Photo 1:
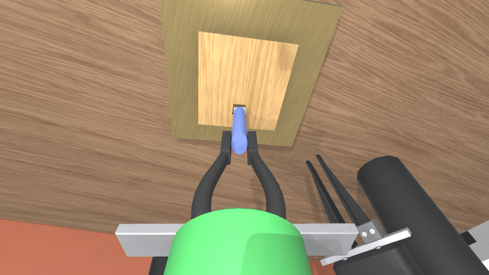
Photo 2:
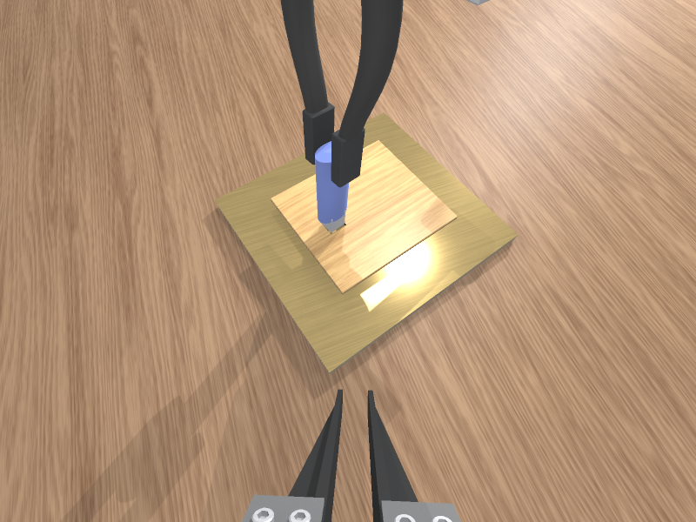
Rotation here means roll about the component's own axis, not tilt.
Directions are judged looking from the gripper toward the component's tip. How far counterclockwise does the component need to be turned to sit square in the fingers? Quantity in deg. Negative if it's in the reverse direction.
0

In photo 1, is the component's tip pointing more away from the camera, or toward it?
away
